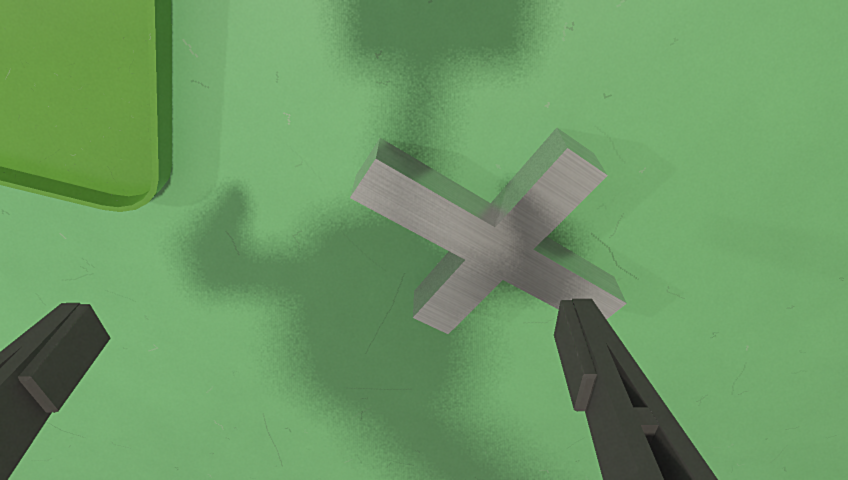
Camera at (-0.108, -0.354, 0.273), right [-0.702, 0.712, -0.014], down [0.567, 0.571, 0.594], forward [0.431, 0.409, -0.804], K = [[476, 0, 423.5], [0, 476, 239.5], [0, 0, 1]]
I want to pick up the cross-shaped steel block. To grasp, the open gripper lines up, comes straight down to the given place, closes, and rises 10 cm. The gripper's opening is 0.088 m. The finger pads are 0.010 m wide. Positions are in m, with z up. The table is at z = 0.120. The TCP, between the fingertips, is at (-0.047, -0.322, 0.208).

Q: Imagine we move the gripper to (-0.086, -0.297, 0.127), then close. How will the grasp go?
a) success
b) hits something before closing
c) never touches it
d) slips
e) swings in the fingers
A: c

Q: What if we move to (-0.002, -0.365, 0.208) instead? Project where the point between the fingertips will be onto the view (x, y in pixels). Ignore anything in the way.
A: (11, 323)

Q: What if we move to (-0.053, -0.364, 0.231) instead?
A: (26, 246)
